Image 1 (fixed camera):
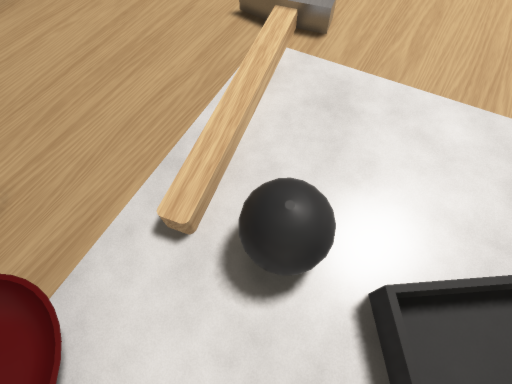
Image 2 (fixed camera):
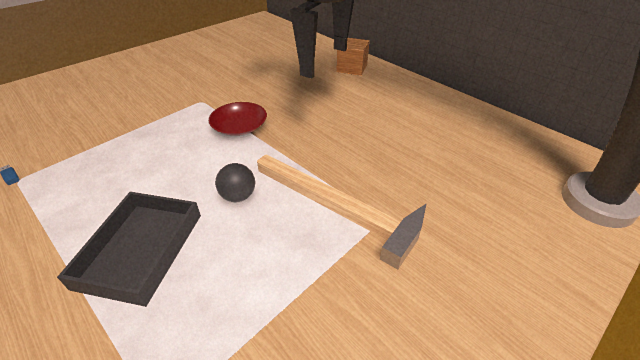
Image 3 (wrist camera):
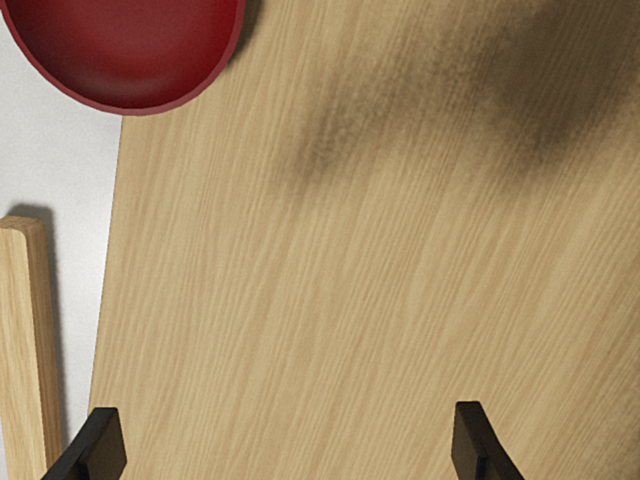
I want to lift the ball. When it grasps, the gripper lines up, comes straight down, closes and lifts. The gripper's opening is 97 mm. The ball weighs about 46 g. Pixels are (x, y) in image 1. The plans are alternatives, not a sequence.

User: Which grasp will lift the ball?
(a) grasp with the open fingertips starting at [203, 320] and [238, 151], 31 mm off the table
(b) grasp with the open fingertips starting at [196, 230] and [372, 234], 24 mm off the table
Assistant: (b)
